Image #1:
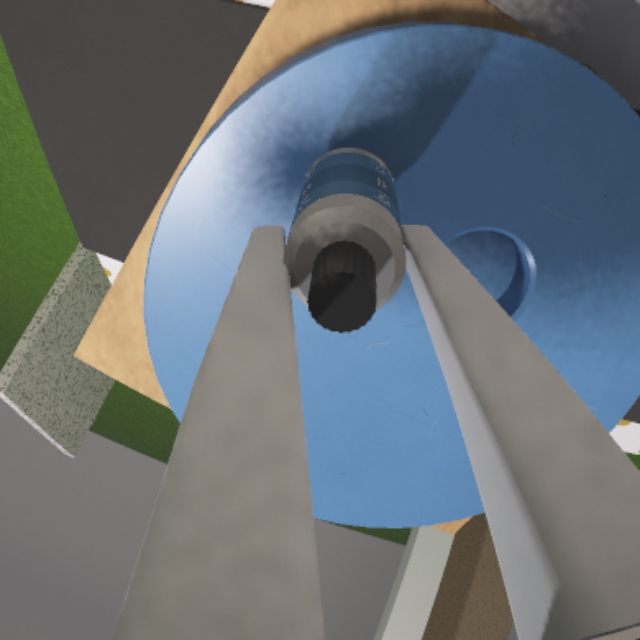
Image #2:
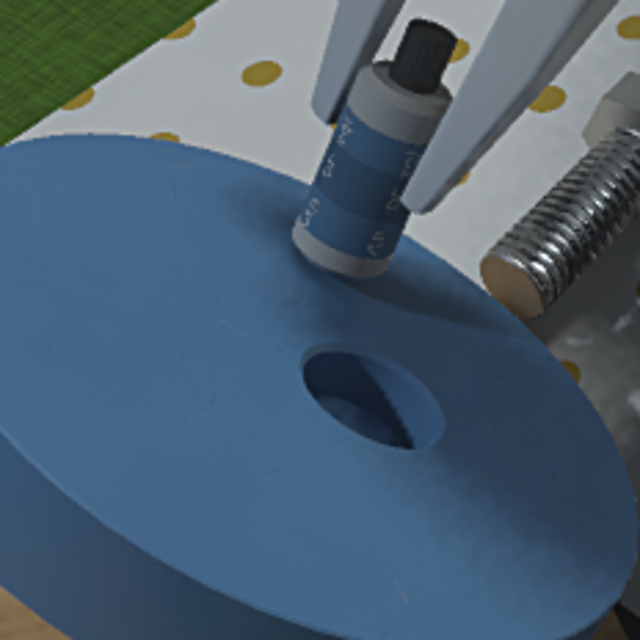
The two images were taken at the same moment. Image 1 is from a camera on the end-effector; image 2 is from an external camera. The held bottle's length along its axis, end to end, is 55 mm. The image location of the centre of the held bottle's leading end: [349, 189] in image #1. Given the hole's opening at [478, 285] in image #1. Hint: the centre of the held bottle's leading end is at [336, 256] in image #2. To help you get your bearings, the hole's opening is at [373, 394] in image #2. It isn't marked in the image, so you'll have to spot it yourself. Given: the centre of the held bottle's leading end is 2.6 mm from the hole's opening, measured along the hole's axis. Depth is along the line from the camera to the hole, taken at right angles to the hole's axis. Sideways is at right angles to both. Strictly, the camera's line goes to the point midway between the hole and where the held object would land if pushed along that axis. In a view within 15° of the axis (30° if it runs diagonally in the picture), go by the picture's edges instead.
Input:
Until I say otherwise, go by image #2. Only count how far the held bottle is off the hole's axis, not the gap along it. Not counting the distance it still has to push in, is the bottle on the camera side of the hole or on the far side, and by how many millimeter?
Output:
On the far side, 38.5 mm.

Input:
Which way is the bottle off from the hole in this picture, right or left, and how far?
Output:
Left, 20.8 mm

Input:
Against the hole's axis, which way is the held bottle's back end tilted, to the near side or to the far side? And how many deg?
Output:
Far side, 1 deg
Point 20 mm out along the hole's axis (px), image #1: [501, 322]
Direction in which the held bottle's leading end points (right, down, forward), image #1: [0.16, -0.31, 0.94]
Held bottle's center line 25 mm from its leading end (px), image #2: [379, 157]
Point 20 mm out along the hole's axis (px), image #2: [419, 318]
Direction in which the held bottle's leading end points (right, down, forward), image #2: [-0.42, 0.82, 0.38]
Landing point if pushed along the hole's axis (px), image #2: [331, 265]
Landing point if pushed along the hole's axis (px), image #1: [348, 186]
